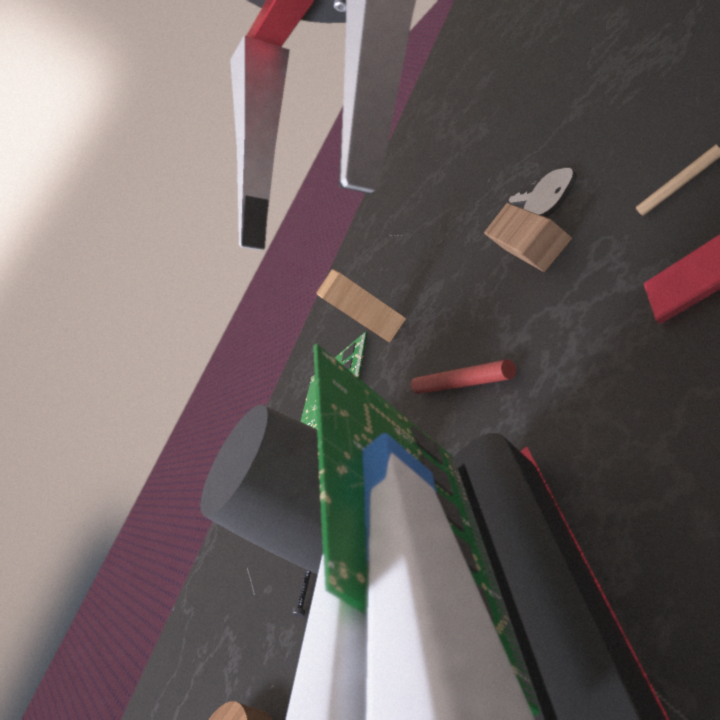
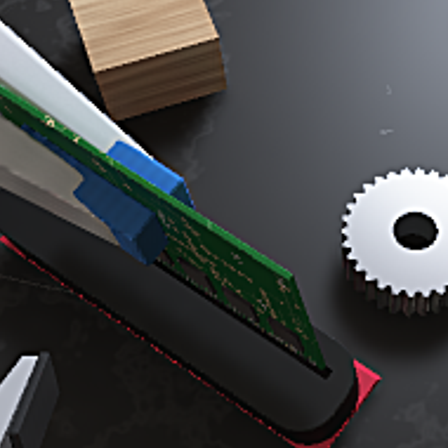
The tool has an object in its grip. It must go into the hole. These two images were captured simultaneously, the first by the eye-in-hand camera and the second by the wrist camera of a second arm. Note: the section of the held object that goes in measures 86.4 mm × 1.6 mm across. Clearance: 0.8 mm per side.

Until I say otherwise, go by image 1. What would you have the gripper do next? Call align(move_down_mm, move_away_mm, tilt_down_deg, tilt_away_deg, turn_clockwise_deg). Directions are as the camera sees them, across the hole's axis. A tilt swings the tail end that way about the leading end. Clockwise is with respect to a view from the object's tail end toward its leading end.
align(0.2, 0.1, 0, 0, 0)
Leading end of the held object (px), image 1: (484, 557)
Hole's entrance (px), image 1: (497, 567)
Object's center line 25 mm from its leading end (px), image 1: (426, 513)
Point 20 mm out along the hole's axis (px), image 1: (452, 534)
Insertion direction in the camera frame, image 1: [0.69, 0.59, 0.42]
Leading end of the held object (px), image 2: (194, 281)
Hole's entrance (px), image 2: (200, 288)
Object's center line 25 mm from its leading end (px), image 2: (171, 244)
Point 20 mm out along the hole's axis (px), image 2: (182, 260)
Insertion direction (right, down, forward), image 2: [0.06, 0.34, 0.94]
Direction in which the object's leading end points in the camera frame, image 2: [0.06, 0.34, 0.94]
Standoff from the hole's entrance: 6.1 mm
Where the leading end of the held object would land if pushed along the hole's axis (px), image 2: (199, 289)
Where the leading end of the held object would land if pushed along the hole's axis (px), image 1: (497, 567)
